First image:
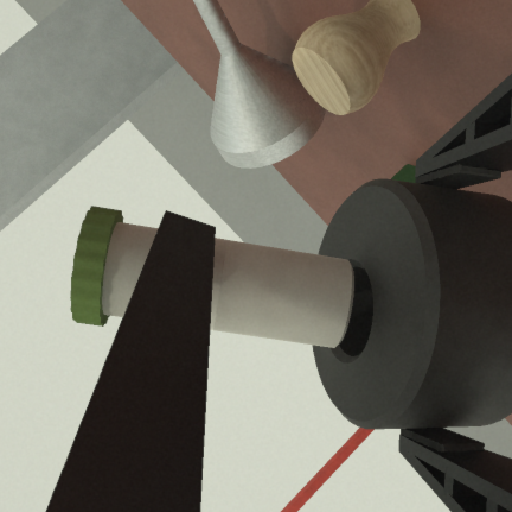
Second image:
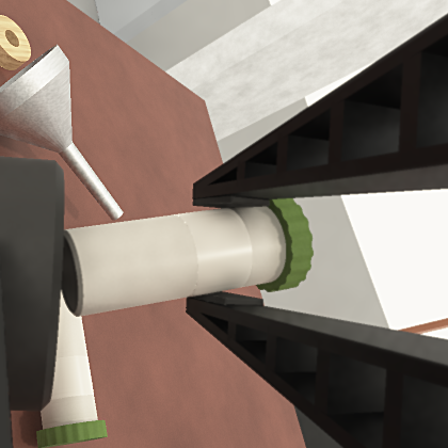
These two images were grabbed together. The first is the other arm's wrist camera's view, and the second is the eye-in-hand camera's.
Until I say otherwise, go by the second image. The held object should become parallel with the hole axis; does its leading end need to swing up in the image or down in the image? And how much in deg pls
up, 11.6 deg
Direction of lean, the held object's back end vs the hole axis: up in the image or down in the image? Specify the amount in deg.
up, 11.6 deg
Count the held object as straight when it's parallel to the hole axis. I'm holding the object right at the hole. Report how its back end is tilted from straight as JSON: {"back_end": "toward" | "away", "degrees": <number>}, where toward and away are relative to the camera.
{"back_end": "away", "degrees": 10.4}
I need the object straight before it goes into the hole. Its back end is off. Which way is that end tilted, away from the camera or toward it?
Away from the camera.
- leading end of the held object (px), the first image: (343, 304)
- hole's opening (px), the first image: (347, 311)
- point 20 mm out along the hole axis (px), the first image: (281, 307)
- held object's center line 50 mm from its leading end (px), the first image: (161, 276)
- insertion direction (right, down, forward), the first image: [0.92, 0.05, 0.38]
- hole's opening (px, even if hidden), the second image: (56, 259)
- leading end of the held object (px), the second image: (66, 273)
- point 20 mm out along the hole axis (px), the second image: (127, 263)
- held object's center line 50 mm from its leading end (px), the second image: (224, 248)
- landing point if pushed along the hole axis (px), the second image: (55, 273)
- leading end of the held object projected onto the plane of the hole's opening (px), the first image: (353, 304)
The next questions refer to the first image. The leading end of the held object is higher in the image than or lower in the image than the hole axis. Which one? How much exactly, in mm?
higher, 1.9 mm
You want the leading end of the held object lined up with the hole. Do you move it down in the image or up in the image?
down
